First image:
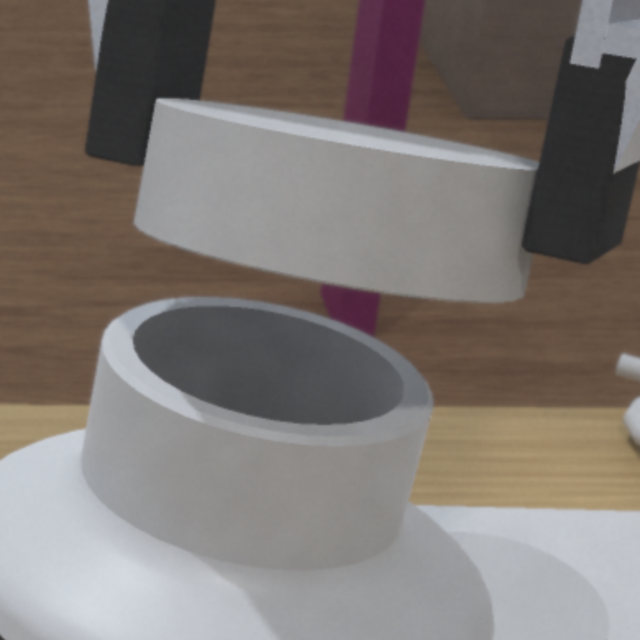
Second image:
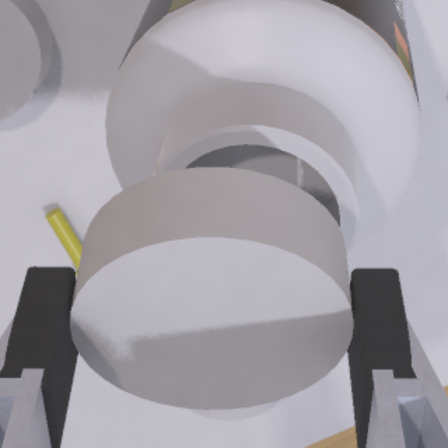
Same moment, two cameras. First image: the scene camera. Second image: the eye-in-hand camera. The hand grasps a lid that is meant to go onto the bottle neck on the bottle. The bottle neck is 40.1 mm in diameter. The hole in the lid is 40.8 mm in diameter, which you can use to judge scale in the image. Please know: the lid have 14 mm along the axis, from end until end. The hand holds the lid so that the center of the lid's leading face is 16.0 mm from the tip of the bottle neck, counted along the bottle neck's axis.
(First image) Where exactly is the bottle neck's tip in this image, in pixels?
[267, 361]
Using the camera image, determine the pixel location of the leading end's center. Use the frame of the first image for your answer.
[325, 258]
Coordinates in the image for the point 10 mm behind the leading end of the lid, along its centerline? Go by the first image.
[343, 171]
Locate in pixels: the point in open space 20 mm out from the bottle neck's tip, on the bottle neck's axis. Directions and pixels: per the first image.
[302, 206]
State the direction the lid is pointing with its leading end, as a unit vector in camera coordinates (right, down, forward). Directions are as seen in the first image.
[-0.16, 0.96, 0.21]
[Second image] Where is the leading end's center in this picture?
[215, 259]
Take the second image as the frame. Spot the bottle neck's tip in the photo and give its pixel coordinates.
[252, 219]
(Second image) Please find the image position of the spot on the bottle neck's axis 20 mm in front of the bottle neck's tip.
[242, 291]
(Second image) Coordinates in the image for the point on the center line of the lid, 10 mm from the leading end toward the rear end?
[213, 308]
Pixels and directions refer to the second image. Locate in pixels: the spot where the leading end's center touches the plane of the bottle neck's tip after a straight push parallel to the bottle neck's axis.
[225, 203]
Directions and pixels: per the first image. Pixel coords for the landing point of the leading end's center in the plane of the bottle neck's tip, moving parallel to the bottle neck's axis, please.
[297, 383]
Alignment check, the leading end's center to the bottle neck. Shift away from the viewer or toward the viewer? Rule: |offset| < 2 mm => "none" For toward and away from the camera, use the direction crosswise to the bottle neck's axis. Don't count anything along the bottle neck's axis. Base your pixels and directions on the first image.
Away
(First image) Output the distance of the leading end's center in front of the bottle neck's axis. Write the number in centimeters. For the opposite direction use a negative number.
0.5
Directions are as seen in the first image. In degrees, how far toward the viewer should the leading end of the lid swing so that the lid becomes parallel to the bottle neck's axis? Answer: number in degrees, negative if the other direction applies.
-13
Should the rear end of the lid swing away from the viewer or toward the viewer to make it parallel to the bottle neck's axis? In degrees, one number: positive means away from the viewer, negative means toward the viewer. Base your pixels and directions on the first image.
-13
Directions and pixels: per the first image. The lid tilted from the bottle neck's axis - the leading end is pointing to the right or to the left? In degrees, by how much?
Right, 1°
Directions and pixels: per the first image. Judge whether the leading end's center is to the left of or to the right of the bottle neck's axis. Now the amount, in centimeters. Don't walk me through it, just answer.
Right, 0.4 cm
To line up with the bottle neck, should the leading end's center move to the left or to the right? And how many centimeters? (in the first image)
Left, 0.4 cm
